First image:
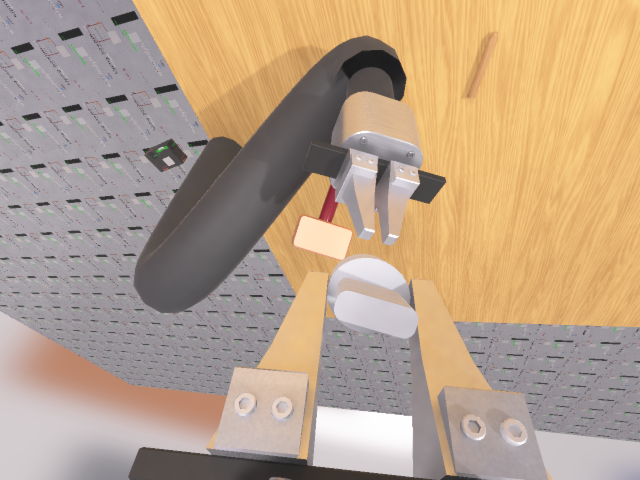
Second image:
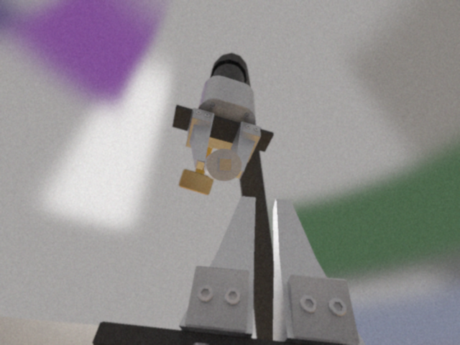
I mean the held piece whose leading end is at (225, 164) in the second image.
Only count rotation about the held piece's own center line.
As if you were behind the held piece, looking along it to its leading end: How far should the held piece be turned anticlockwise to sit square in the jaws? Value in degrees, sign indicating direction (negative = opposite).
11.6

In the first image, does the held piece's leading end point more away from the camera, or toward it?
Away
